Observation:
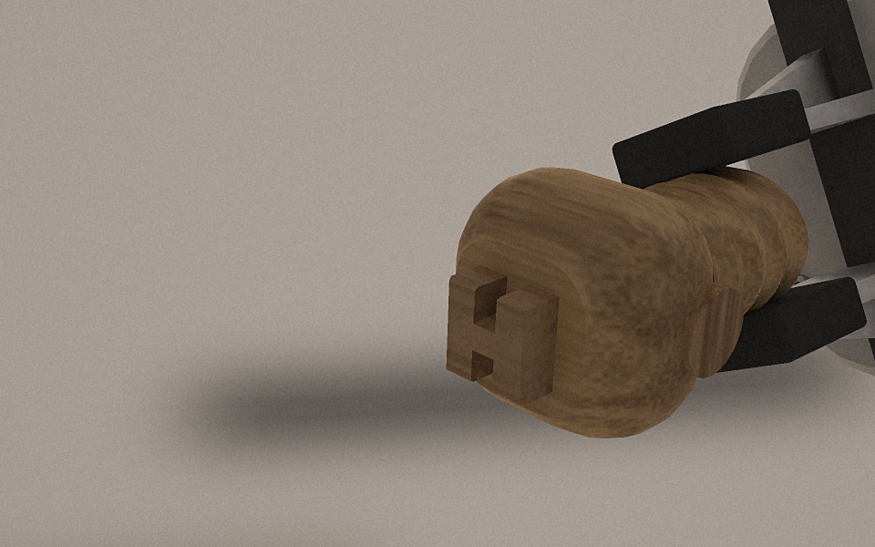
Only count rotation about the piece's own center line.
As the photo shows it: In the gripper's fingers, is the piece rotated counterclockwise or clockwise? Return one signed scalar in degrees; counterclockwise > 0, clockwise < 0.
-28.7
